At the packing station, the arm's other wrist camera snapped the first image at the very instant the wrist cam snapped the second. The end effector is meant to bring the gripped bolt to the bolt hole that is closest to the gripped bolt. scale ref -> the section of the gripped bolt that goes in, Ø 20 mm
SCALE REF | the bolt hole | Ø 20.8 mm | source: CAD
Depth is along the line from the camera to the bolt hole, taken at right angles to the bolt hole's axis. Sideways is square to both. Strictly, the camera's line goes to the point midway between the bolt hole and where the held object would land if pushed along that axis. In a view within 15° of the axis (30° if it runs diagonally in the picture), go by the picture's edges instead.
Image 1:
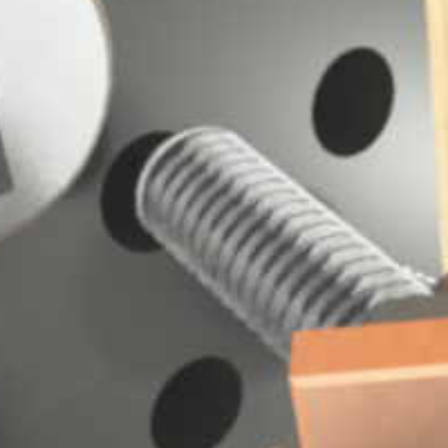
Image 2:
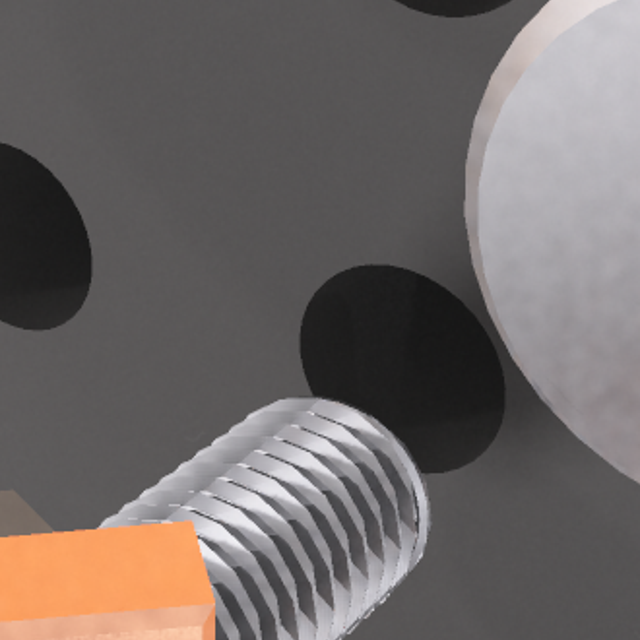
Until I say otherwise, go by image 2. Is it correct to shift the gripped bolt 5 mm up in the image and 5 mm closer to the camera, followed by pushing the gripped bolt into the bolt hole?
Not yet. Swing the gripped bolt's tail end 11 degrees farther from the camera, pivoting on its tip. Then make that move, and slide it straight in.
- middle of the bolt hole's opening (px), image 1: (155, 192)
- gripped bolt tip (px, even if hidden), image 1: (189, 180)
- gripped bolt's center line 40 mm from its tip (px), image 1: (343, 314)
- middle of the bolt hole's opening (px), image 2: (399, 370)
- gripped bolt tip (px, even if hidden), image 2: (328, 497)
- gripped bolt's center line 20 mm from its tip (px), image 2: (223, 584)
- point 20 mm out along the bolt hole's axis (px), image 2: (275, 471)
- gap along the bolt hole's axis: 13 mm
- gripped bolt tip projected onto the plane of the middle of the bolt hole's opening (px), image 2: (403, 434)
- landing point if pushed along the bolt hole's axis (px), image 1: (143, 158)
